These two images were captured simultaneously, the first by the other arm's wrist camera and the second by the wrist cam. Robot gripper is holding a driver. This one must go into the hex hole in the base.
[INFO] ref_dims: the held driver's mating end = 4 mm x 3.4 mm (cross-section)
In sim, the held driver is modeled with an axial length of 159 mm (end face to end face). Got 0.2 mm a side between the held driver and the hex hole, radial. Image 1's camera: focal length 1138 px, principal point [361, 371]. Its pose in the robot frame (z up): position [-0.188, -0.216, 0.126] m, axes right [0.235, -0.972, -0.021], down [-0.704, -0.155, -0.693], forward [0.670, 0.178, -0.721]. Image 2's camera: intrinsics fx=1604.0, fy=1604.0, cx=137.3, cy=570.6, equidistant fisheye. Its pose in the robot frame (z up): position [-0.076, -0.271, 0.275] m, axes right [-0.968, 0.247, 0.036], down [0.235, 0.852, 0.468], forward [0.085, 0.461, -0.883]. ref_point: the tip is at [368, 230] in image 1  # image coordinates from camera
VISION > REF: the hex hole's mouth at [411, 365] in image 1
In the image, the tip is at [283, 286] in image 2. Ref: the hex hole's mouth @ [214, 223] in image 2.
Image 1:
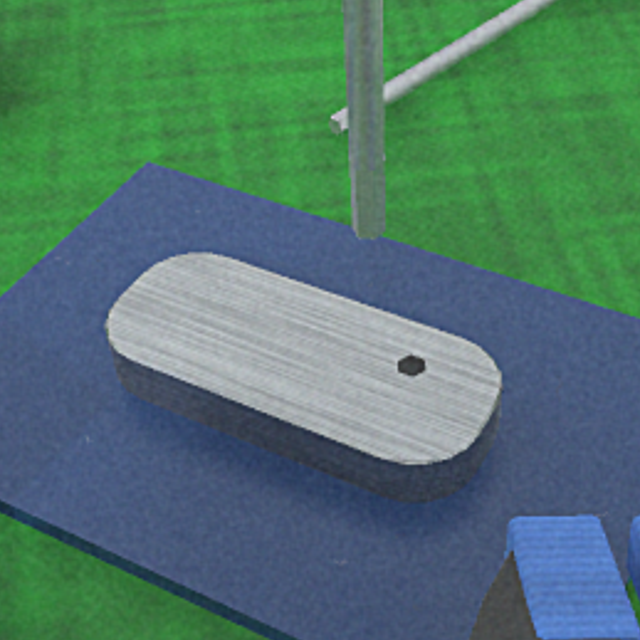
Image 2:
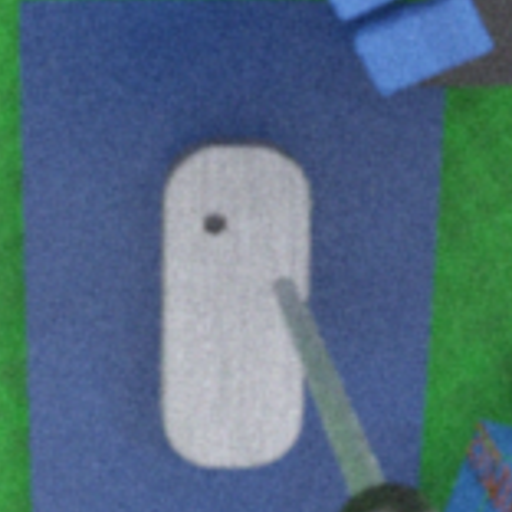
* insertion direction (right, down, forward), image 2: [-0.04, -0.47, 0.88]
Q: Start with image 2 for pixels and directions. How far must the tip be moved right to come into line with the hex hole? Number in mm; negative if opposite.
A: -7.1
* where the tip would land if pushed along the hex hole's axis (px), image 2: [262, 234]
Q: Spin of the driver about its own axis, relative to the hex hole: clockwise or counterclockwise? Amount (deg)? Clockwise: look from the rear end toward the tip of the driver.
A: Can't tell exactly from this view: somewhere between 4° counterclockwise and 33° counterclockwise. I'd look again from closer, or from another side.
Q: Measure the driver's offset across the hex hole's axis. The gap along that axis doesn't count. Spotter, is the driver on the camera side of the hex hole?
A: No
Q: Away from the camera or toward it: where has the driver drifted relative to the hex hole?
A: Away from it
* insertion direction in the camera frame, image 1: [0.02, 0.69, 0.72]
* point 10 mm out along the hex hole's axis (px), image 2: [219, 240]
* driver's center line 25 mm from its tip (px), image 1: [363, 38]
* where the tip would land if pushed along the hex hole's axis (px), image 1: [372, 400]
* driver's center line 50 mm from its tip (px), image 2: [335, 409]
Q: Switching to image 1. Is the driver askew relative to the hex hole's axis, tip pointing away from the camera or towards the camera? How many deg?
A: 0°
